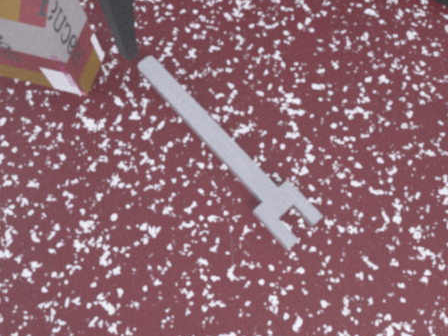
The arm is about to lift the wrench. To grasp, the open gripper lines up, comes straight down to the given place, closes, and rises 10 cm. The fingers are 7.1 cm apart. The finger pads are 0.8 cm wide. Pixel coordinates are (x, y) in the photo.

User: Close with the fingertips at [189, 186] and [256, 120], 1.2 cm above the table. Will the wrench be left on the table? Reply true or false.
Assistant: true
